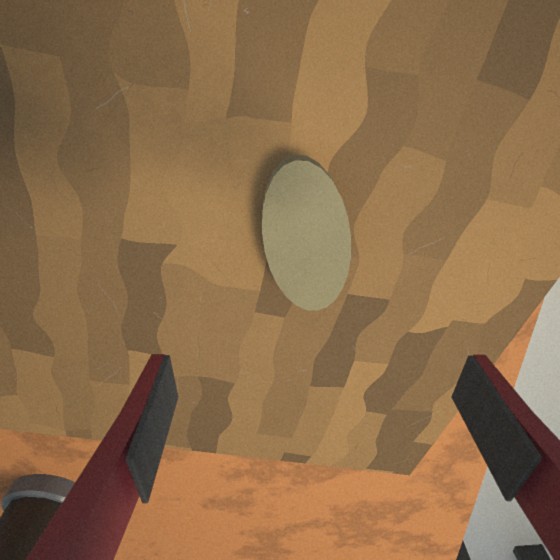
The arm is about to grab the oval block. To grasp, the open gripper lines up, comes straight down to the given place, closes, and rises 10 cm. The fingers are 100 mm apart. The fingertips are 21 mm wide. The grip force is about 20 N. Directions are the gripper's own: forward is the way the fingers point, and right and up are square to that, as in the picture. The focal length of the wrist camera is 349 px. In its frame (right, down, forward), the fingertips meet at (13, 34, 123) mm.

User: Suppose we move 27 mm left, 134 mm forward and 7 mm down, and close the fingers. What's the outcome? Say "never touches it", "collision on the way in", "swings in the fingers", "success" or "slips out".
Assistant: collision on the way in
